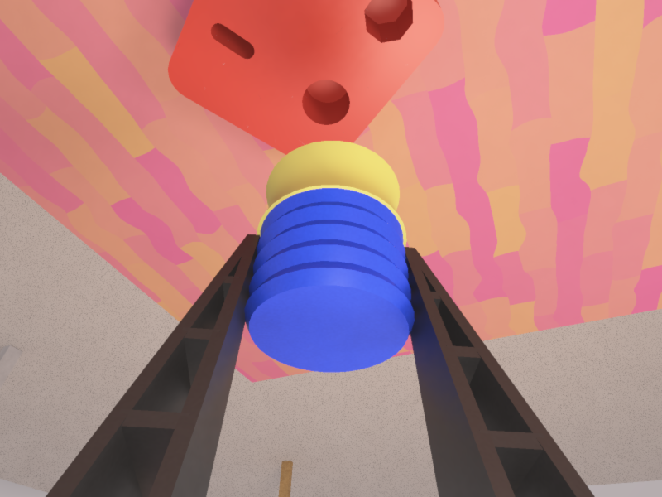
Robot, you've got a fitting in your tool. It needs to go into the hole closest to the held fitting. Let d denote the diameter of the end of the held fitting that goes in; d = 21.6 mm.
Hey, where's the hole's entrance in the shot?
x=326, y=103
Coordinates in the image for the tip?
x=333, y=159
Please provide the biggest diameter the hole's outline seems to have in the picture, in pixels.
48 px
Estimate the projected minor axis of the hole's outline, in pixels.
45 px
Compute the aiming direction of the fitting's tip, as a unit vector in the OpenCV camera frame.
[0.02, -0.72, 0.69]
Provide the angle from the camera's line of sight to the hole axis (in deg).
26.9 degrees
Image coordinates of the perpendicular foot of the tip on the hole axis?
x=321, y=169
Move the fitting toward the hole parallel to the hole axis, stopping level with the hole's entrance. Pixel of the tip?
x=335, y=93
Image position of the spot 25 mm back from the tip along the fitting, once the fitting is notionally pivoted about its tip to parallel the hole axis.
x=332, y=199
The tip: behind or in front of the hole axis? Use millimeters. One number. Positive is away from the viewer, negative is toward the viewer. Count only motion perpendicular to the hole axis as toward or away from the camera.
-5.3
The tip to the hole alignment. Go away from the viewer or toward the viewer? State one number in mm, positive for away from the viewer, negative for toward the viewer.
5.3
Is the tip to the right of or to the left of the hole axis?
Right
